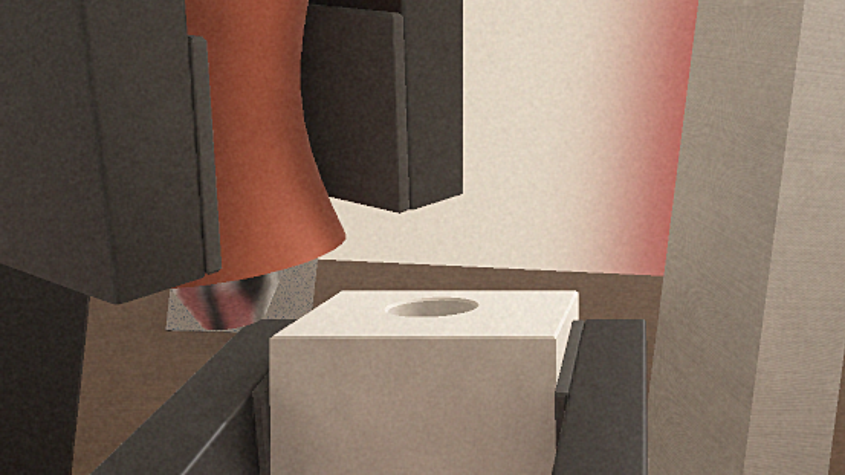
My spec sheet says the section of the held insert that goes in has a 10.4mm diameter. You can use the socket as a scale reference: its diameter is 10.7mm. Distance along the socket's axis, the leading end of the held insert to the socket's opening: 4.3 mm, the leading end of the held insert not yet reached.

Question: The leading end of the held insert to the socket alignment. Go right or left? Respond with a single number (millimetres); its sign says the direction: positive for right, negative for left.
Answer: +21.0

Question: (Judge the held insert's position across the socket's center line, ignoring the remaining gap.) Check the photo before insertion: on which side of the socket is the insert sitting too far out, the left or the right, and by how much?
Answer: The left, 21.0 mm

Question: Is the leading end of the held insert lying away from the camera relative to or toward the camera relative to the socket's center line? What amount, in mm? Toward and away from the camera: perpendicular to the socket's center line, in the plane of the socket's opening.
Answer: 20.5 mm toward

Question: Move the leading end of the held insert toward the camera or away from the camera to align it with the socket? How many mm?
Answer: 20.5 mm away

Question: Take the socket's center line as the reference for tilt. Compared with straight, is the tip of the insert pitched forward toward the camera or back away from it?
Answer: The tip is pitched back away from the camera.

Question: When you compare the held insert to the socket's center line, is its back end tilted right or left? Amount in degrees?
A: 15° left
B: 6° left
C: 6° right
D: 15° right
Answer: B

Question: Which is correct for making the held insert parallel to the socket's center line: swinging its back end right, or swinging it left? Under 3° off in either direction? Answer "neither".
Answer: right

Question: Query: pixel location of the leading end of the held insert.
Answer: [233, 319]

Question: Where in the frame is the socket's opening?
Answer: [432, 306]

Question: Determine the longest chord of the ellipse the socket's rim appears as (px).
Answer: 88

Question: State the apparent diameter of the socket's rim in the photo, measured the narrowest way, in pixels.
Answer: 18

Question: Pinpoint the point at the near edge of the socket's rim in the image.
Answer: [435, 316]

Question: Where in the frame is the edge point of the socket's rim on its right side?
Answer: [475, 304]

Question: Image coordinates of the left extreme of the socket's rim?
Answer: [387, 309]

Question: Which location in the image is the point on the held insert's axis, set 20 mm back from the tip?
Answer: [208, 123]

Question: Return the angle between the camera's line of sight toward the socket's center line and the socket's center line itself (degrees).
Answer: 78

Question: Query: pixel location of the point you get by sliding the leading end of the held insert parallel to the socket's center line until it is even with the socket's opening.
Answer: [234, 362]

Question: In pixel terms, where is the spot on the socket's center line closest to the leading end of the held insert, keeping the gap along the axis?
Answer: [431, 272]
